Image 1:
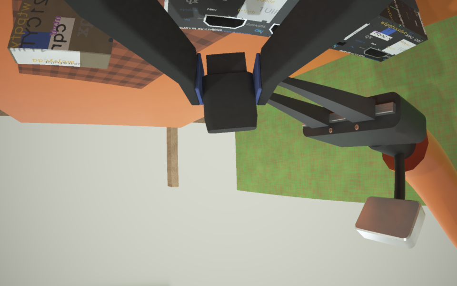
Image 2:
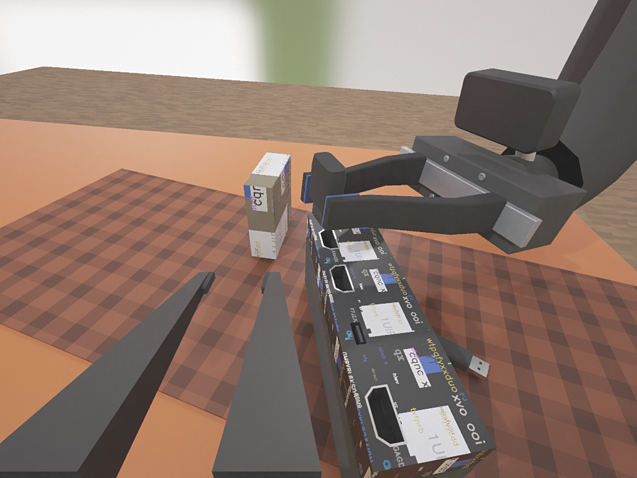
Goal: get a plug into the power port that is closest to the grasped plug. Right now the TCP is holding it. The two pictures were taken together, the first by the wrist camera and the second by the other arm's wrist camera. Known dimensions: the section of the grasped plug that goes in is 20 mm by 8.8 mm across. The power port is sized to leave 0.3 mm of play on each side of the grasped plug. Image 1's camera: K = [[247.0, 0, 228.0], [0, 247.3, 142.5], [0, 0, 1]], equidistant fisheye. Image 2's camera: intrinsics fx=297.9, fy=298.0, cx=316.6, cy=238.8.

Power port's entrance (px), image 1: (224, 22)
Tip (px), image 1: (225, 56)
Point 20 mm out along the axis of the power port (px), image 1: (225, 54)
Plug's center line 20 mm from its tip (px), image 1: (228, 91)
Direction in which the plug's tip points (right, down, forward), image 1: [-0.08, -0.99, 0.11]
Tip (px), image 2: (322, 218)
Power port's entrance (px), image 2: (328, 238)
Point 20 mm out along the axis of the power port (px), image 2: (330, 214)
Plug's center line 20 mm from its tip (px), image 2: (325, 191)
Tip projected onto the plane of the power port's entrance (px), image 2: (320, 240)
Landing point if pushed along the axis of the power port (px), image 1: (224, 27)

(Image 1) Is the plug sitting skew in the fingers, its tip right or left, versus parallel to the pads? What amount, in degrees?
5° left

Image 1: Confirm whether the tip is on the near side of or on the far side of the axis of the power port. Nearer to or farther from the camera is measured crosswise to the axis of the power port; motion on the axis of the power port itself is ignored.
Far side

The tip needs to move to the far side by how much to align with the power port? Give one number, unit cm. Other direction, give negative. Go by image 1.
-0.59

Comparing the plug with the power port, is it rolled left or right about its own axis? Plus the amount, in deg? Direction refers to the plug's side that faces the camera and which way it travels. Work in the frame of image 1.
14° left

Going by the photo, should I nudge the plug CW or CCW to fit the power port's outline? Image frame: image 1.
Nudge it 14° CW.

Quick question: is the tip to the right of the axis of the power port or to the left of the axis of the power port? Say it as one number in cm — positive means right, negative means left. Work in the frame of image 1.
0.00

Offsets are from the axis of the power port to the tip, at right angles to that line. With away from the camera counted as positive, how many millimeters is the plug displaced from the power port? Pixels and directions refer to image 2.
-2.8 mm

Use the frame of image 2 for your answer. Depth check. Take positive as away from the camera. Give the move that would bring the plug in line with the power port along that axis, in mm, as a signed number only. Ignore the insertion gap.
+2.8

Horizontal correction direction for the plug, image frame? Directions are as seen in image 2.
right
